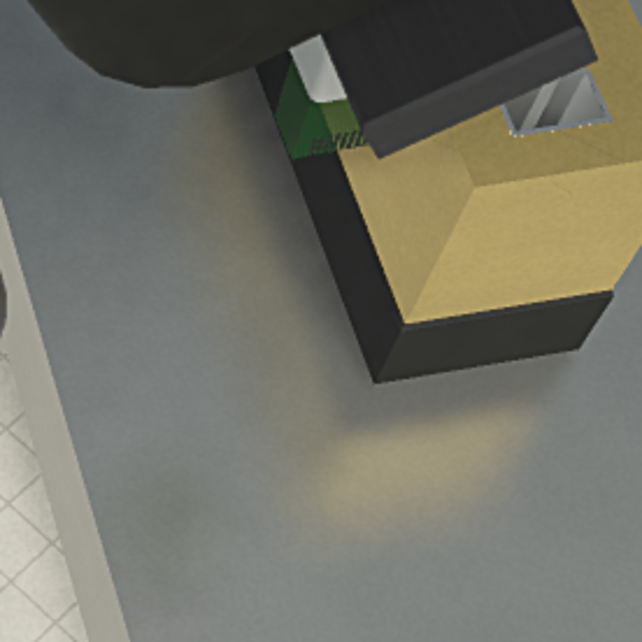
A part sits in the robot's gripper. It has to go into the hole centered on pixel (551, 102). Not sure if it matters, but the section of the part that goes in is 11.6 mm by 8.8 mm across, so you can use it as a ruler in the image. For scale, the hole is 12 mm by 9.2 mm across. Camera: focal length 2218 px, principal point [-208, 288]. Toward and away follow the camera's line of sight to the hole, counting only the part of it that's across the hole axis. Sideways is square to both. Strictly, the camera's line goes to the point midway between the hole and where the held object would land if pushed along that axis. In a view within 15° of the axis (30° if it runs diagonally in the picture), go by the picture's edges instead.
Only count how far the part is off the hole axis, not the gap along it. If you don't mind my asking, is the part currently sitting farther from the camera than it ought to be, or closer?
closer
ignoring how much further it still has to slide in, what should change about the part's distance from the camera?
make it farther
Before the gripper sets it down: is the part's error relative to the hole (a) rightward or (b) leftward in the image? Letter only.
b
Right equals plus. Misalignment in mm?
-23.2 mm
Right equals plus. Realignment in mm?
23.2 mm
